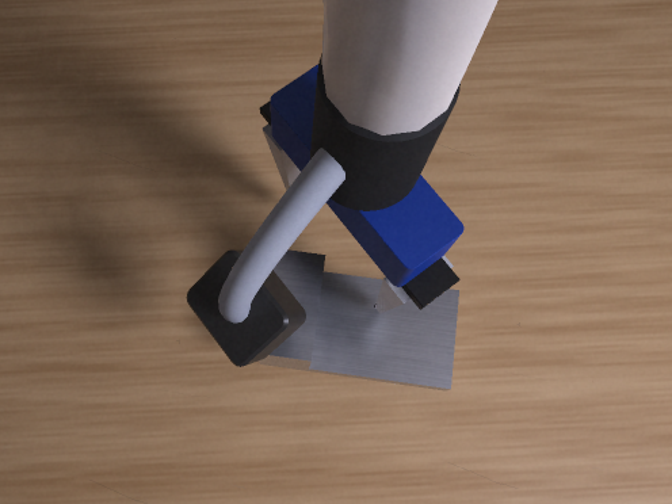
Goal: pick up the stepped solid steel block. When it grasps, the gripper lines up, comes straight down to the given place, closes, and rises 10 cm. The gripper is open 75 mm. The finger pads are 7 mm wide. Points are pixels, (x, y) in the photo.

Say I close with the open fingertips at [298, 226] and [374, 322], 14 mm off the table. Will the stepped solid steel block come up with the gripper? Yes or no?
No
